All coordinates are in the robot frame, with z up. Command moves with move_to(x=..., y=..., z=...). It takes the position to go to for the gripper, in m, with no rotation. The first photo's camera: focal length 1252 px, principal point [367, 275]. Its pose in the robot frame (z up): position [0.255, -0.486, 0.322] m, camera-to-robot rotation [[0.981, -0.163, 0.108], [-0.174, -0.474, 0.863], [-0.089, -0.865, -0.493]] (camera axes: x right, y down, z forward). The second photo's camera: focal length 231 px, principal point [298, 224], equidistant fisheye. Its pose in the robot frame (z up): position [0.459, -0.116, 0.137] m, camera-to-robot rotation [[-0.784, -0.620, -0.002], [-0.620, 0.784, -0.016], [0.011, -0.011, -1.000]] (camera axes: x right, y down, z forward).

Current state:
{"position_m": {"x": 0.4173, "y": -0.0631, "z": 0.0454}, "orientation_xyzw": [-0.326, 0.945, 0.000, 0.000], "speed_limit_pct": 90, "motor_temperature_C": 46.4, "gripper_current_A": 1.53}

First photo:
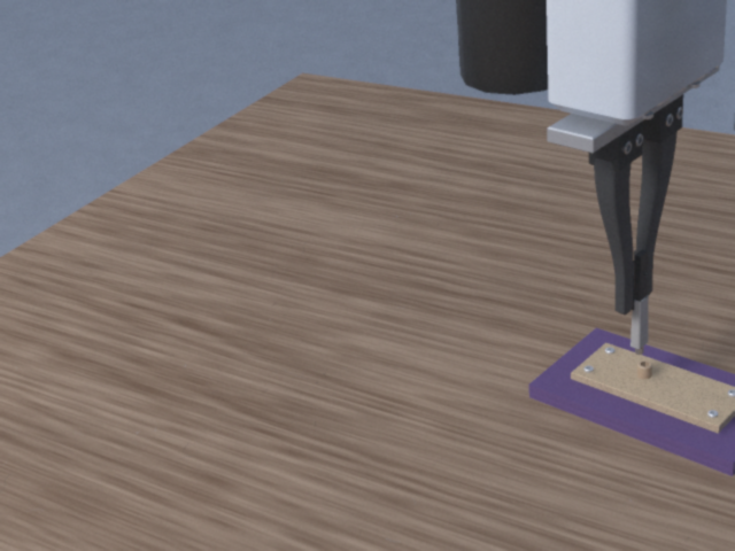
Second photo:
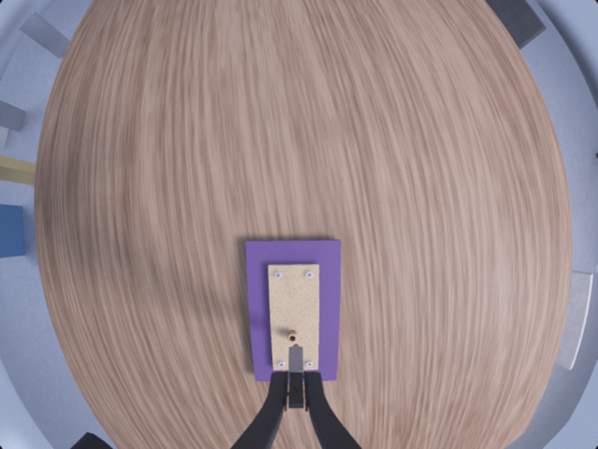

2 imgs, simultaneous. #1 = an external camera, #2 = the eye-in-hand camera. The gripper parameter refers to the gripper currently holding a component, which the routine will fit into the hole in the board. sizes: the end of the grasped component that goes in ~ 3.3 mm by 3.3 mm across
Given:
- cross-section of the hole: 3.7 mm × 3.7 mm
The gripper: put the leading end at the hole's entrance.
move_to(x=0.4199, y=-0.0631, z=0.0391)
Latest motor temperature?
46.4 C
